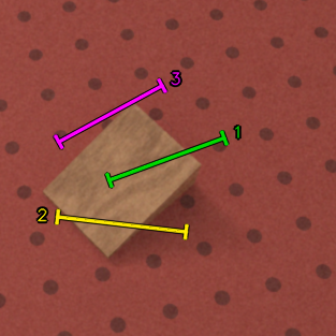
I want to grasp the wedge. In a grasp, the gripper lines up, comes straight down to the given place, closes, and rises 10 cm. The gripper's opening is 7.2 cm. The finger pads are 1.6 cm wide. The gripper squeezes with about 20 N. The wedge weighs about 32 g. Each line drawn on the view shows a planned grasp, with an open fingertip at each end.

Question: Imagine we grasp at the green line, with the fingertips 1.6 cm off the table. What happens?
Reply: It slips out of the fingers as they lift.
